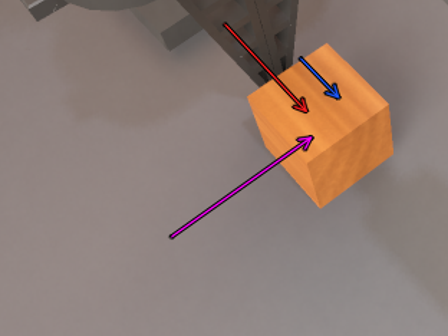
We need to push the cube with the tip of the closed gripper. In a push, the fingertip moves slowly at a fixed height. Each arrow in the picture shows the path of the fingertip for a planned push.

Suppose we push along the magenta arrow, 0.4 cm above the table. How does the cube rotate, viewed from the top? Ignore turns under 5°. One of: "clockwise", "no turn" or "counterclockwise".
clockwise
